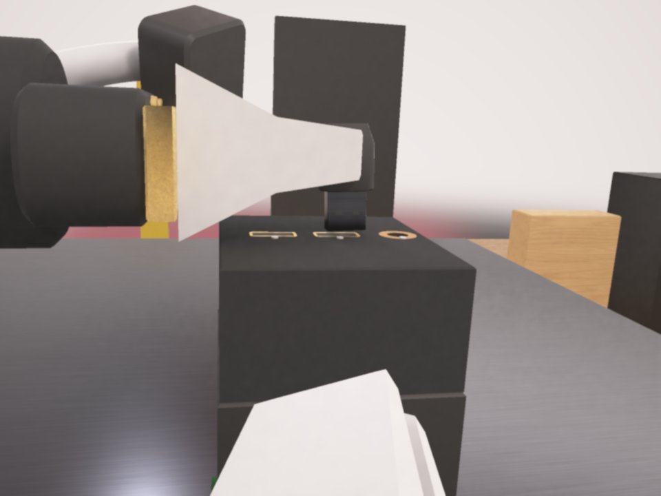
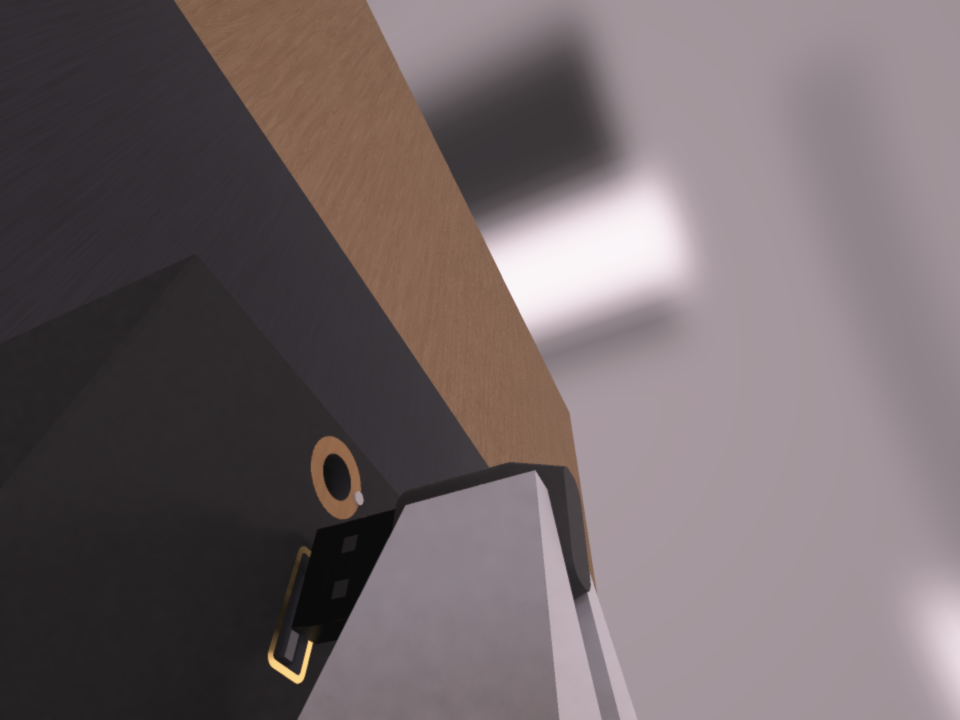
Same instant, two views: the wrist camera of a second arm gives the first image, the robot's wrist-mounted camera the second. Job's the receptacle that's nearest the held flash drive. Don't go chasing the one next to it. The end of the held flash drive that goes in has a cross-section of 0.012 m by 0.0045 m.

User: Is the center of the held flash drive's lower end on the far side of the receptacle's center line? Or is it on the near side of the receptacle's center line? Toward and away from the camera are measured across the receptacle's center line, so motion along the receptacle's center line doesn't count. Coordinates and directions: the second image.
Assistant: Far side
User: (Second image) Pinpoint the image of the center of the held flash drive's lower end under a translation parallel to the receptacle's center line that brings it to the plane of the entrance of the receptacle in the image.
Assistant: (304, 586)
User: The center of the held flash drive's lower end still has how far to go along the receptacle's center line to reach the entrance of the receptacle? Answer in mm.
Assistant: 1.4 mm
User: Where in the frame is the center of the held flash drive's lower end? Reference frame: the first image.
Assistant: (345, 229)
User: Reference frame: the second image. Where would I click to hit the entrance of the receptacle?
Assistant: (301, 610)
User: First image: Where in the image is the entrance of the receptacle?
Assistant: (336, 234)
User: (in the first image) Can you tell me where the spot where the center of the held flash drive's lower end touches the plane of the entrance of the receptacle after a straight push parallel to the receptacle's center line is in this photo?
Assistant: (344, 234)
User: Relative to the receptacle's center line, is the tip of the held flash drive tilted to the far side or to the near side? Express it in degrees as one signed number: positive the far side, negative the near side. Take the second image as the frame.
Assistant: 2
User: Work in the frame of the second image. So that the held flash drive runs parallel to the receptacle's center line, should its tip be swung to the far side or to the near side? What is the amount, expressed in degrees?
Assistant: 2 degrees to the near side
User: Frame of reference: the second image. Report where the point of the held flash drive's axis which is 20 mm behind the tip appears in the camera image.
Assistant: (470, 549)
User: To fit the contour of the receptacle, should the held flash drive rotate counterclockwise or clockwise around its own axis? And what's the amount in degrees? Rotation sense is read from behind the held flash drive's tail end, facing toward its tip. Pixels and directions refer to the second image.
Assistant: 3 degrees clockwise
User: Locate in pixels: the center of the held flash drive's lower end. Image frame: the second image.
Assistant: (315, 584)
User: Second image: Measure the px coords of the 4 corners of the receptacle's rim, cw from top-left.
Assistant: (302, 551), (325, 571), (299, 677), (271, 657)
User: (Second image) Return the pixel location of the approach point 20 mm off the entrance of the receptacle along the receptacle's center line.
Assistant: (461, 574)
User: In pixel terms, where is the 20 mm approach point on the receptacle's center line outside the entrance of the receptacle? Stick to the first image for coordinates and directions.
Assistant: (339, 168)
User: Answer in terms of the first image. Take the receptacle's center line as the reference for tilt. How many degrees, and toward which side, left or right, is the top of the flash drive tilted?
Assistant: 2 degrees, left
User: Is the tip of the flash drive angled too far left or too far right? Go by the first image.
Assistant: Too far right
